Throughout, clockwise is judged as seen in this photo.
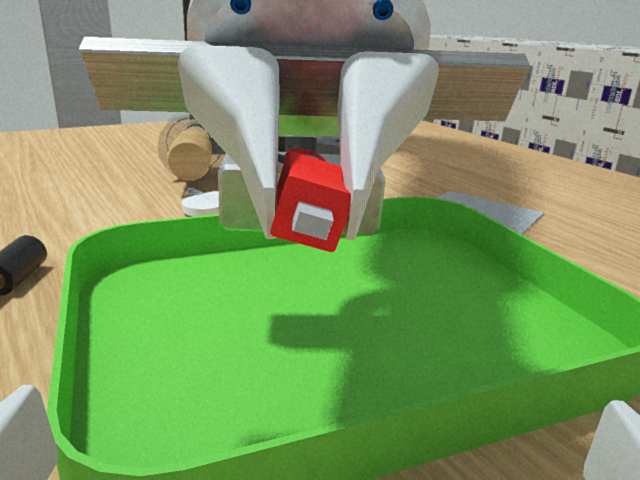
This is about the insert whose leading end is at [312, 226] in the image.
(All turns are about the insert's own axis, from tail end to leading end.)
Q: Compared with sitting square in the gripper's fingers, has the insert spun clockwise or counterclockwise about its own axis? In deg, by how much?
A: clockwise, 16.1°

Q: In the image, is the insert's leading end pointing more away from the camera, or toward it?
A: toward

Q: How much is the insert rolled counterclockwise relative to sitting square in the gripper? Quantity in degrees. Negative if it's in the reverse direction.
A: -16.1
